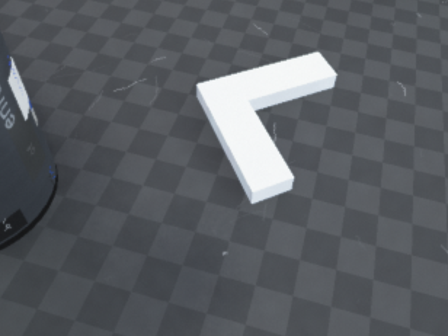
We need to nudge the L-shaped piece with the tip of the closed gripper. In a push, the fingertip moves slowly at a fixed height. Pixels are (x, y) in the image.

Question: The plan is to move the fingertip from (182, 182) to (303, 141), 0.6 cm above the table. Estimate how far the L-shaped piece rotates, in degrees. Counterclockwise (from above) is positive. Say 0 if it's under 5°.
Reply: 38
